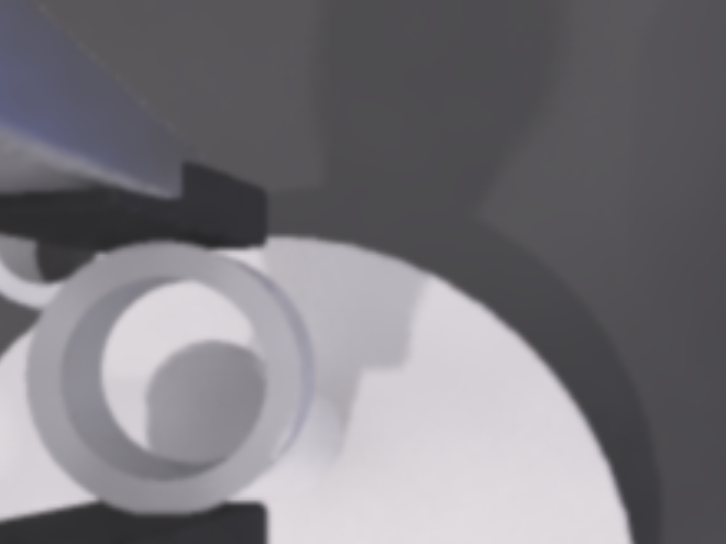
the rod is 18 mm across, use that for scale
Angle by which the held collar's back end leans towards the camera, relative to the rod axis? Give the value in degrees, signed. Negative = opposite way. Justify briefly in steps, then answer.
Leading end at (194, 372)
10 mm back along its center line: (173, 377)
If it were straight, that would be at (157, 358)
The difference has a component of 19.9 px closer to the camera
At about 9.1 px/mm, that's 19.9 / 9.1 = 2.2 mm
Its back end leans asin(2.2 / 10) = 13° that way, so its leading end points farther from the camera
Answer: 13
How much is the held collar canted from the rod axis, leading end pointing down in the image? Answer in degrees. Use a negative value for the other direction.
-8
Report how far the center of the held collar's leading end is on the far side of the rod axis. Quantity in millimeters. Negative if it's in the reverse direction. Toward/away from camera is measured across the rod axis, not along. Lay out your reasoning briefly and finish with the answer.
Leading end at (194, 372), rod at (205, 412)
Gap along the axis ≈ 8.3 mm
Pushed straight on, it lands at (220, 383)
Its miss has a component of 2.9 px closer to the camera
Scale that way ≈ 7.95 px/mm
Offset = 2.9 / 7.95 = 0.4 mm
Answer: -0.4
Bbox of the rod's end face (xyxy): [143, 347, 269, 477]
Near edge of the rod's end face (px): (264, 433)
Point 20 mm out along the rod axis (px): (134, 389)
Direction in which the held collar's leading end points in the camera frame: [-0.04, -0.04, 1.00]
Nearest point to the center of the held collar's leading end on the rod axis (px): (178, 403)
